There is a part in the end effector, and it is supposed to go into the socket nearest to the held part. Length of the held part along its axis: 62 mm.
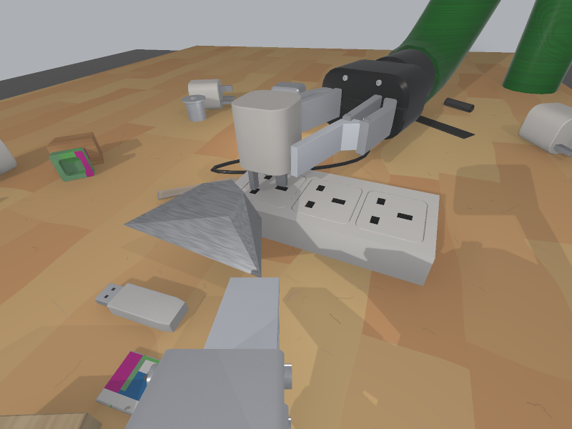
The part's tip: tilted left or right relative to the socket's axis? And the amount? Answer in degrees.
0 degrees
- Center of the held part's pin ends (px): (272, 183)
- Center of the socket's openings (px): (272, 186)
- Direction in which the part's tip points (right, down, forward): [0.03, 0.78, 0.62]
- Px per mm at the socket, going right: 1.3
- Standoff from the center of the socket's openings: 2 mm
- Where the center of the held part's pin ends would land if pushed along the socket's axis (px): (273, 185)
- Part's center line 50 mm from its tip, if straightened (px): (268, 117)
